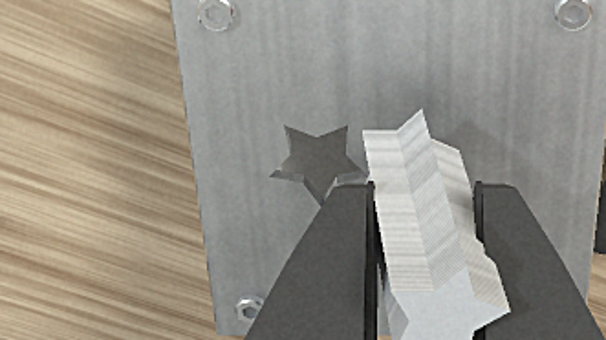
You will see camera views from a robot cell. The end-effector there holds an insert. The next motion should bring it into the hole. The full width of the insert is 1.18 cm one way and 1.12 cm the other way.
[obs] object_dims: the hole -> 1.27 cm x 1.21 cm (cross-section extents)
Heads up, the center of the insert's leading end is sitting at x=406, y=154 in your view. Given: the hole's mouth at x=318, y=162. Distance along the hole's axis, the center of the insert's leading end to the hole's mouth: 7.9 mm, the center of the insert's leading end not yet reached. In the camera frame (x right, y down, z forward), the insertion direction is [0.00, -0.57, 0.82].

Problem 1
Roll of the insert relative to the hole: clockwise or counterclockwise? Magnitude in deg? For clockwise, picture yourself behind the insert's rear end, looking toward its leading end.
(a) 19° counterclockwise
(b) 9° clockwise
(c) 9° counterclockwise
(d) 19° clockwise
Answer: a
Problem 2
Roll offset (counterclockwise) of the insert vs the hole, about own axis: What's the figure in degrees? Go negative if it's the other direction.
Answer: 19
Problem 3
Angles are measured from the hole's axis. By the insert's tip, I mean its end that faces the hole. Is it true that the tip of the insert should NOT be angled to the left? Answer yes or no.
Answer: yes
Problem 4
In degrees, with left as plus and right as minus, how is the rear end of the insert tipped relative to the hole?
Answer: -8°
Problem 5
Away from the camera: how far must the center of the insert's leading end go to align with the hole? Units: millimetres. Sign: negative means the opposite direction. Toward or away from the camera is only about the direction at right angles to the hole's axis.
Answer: 7
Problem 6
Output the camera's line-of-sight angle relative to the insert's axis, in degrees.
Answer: 31
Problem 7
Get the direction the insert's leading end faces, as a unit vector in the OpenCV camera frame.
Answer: [-0.14, -0.57, 0.81]
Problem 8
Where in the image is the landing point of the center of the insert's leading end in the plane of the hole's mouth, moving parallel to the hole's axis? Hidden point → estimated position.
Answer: x=407, y=122
